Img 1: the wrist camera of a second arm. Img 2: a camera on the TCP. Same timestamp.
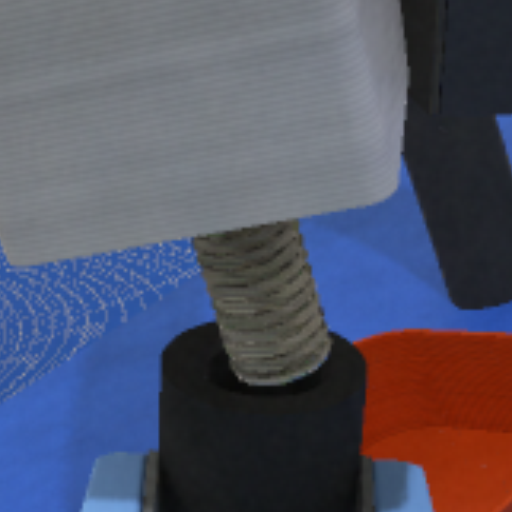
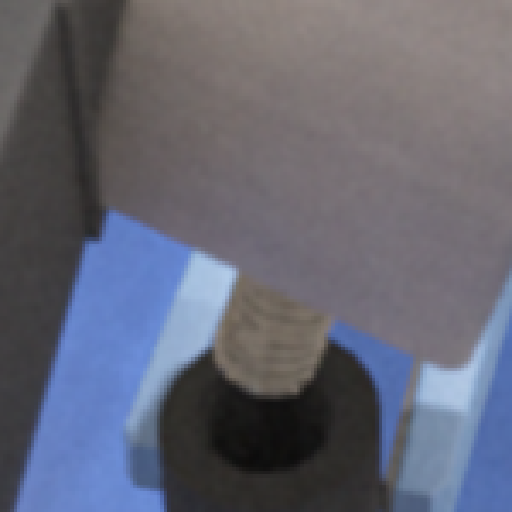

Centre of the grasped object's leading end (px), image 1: (282, 358)
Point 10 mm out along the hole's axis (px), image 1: (268, 270)
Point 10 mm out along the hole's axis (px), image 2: (266, 326)
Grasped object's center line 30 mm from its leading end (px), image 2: (358, 93)
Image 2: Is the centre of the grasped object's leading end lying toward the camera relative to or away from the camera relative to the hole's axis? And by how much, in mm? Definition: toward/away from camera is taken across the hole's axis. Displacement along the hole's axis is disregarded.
Away, 4.2 mm
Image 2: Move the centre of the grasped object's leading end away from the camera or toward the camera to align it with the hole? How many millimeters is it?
Toward, 4.2 mm
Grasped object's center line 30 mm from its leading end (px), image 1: (196, 65)
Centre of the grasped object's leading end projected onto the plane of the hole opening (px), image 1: (281, 383)
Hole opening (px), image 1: (264, 363)
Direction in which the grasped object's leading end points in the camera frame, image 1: [0.24, 0.77, 0.59]
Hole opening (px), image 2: (270, 412)
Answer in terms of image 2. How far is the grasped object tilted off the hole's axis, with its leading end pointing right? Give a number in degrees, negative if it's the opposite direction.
-17.0
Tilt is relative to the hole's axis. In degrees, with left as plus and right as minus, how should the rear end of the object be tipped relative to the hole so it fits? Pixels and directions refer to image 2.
+17.0°
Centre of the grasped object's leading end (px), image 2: (264, 353)
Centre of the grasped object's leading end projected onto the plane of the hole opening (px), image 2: (264, 375)
